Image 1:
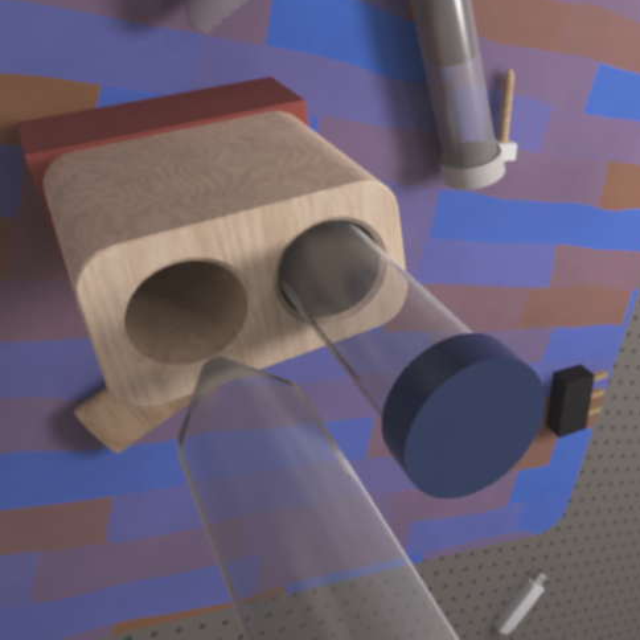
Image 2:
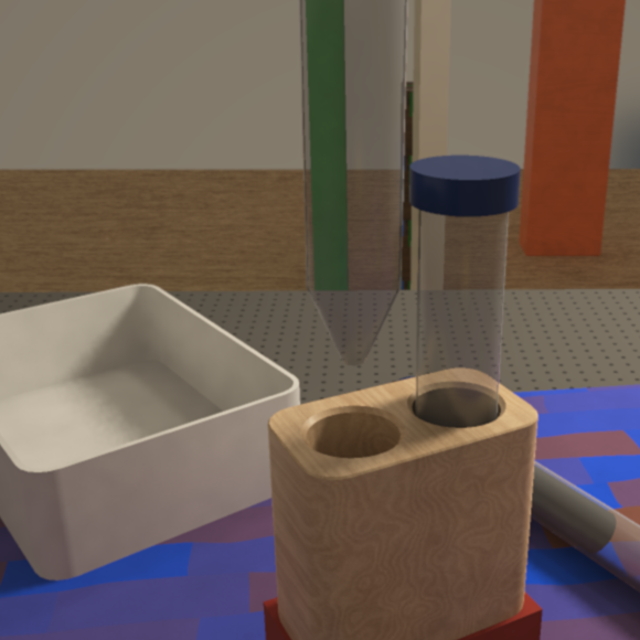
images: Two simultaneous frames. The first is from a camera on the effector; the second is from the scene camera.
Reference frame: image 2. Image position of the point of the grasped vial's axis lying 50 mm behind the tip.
[353, 193]
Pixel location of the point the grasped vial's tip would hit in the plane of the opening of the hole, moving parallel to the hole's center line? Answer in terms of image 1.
[191, 320]
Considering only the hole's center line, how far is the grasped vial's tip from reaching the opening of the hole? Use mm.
23.9 mm
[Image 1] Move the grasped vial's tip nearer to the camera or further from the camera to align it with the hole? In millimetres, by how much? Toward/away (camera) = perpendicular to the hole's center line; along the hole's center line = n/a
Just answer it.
nearer, 1.2 mm
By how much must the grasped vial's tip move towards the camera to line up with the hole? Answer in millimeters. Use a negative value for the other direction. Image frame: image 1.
1.2
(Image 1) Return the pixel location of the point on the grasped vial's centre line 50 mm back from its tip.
[290, 519]
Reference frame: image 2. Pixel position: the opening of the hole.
[353, 430]
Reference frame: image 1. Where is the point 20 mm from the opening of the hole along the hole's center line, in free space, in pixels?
[211, 356]
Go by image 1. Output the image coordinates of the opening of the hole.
[190, 316]
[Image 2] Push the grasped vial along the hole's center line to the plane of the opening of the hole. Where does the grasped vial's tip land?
[354, 432]
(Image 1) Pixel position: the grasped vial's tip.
[216, 369]
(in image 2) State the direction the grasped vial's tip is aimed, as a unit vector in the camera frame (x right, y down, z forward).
[-0.02, 0.91, 0.42]
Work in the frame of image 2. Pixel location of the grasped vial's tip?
[353, 360]
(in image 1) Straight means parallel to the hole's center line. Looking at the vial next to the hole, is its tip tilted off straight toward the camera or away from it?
Its tip is tilted off toward the camera.
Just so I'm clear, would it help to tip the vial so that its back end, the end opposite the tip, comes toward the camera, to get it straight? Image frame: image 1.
Yes
